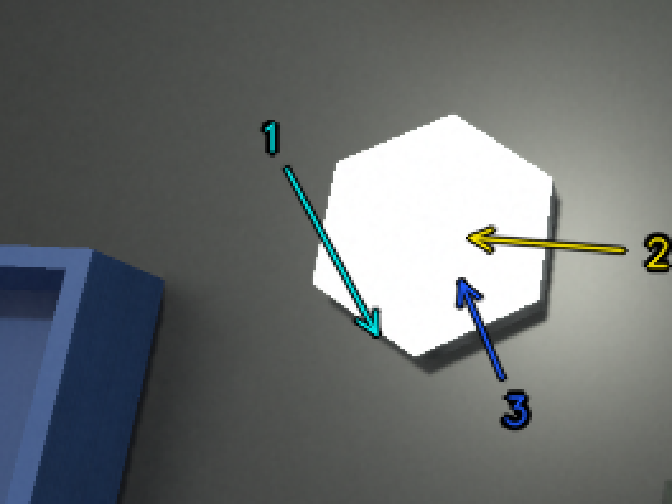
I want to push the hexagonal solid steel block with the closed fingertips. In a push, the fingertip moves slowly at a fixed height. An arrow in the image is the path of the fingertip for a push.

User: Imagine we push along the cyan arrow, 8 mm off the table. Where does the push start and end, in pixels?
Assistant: From (286, 168) to (376, 333)

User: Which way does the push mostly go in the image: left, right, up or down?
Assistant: down

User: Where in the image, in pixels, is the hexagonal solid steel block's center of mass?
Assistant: (439, 236)

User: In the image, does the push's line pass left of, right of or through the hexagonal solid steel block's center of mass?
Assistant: Left of it

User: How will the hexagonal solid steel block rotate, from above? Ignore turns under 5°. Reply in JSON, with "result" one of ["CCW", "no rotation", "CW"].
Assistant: {"result": "CCW"}
